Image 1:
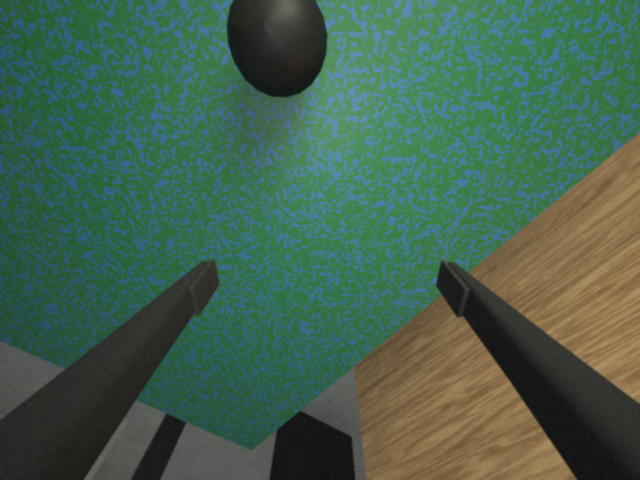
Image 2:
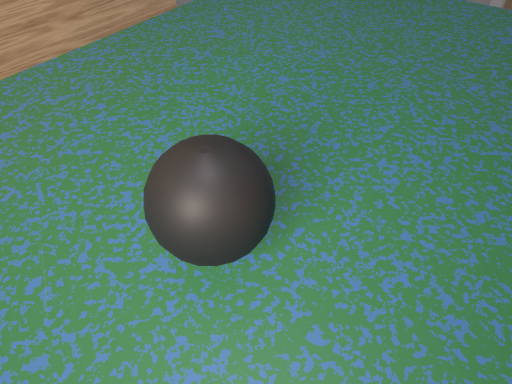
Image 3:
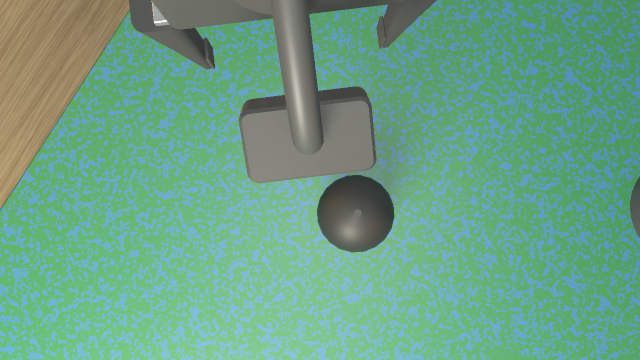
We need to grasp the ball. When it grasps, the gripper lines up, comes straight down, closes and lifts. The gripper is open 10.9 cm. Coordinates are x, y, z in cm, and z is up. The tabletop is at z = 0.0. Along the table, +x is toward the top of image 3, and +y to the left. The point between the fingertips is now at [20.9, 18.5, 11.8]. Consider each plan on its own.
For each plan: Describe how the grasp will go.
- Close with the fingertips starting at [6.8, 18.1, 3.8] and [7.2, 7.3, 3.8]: A finger catches its edge, and pushes it aside.
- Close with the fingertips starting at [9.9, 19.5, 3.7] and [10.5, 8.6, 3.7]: It's held firmly, and lifts cleanly.
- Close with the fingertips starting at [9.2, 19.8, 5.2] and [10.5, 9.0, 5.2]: It slips out of the fingers as they lift.
